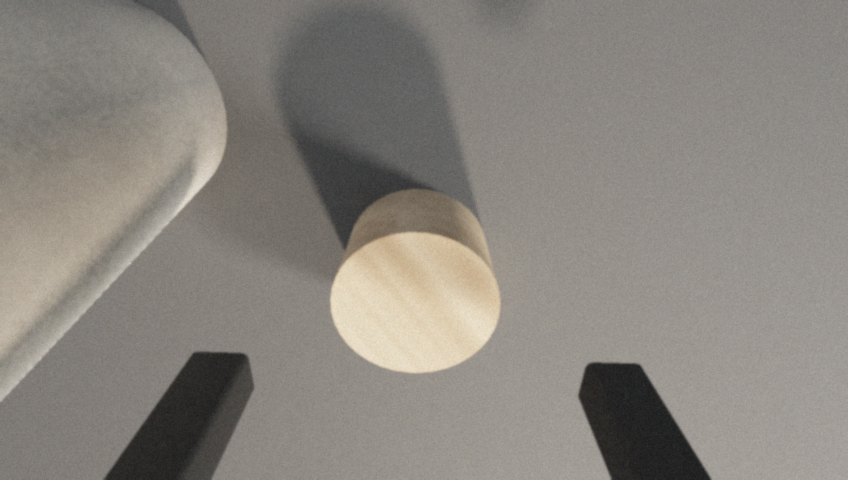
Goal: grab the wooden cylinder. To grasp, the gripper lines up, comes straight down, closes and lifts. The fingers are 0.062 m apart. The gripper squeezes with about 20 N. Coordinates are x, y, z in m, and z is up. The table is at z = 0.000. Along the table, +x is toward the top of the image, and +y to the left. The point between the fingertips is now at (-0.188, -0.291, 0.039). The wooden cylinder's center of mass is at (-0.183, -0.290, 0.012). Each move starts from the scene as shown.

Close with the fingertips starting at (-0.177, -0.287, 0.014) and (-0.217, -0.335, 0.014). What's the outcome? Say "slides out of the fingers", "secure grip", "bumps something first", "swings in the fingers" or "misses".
bumps something first

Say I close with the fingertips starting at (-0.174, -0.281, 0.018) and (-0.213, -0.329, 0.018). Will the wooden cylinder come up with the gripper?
No

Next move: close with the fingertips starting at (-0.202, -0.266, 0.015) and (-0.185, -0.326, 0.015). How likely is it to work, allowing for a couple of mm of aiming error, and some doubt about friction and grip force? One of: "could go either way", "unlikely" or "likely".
could go either way
